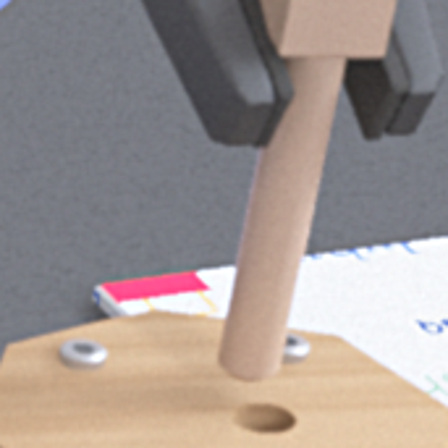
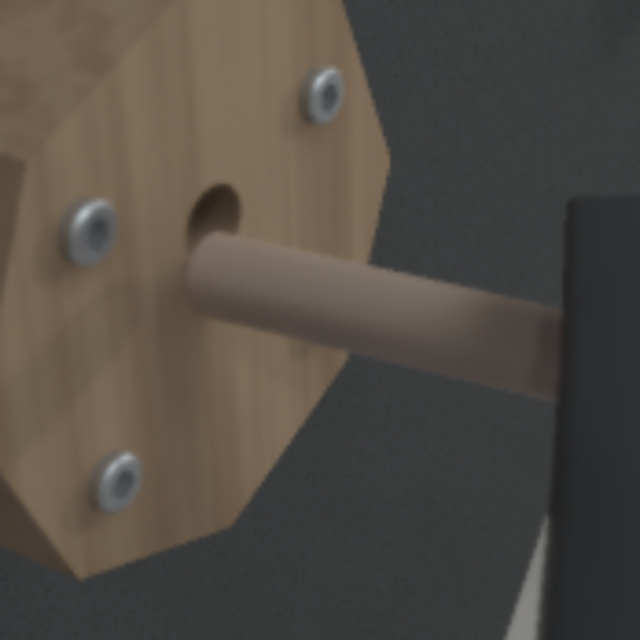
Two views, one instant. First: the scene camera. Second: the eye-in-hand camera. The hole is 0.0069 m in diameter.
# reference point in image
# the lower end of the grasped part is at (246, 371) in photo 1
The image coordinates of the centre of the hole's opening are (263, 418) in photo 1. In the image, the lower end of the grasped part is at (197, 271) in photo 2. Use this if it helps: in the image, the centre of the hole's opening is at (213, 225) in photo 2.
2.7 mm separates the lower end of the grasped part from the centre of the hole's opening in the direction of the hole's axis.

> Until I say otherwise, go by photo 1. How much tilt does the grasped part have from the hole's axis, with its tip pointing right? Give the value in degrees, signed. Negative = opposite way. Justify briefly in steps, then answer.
Tip at (246, 371)
30 mm back along its center line: (299, 119)
If it were straight, that would be at (278, 107)
The difference has a component of 21.5 px right
At about 10.03 px/mm, that's 21.5 / 10.03 = 2.1 mm
Its back end leans asin(2.1 / 30) = 4° that way, so its tip points left
Final answer: -4
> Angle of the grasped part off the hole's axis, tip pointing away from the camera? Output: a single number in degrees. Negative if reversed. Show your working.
Tip at (246, 371)
30 mm back along its center line: (299, 119)
If it were straight, that would be at (278, 107)
The difference has a component of 7.9 px towards the camera
At about 4.05 px/mm, that's 7.9 / 4.05 = 2.0 mm
Its back end leans asin(2.0 / 30) = 4° that way, so its tip points away from the camera
Final answer: 4
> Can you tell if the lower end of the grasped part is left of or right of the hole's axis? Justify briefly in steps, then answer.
Tip at (246, 371), hole at (263, 418)
Gap along the axis ≈ 2.7 mm
Pushed straight in, it lands at (243, 394)
Its miss has a component of 22.9 px left
Scale that way ≈ 9.74 px/mm
Offset = 22.9 / 9.74 = 2.4 mm
Final answer: left
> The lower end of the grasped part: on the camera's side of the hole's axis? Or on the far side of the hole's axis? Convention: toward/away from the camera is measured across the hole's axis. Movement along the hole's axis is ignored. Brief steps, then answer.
Photo 1: tip at (246, 371), hole at (263, 418)
Photo 2: tip at (197, 271), hole at (213, 225)
Let g be the gap along the axis, d the offset away from photo 1's camera, and s the offset to the right in photo 1
s ≈ -2.3 mm
In photo 1 it looks 4.6 mm out along the axis: 0.89 g + 0.46 d = 4.6
In photo 2 it looks 0.0 mm out along the axis: 0.83 g - 0.53 d - 0.16 s = 0.0
Solving: g = 2.7 mm, d = 4.9 mm
Final answer: far side
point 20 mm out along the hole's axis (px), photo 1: (285, 244)
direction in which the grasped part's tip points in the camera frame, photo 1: [-0.09, 0.82, 0.57]
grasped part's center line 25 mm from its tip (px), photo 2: (497, 341)
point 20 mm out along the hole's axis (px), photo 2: (431, 297)
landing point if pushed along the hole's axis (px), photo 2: (169, 261)
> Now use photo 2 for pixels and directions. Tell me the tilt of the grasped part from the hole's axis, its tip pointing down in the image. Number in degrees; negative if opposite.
5
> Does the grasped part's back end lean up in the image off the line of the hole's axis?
yes
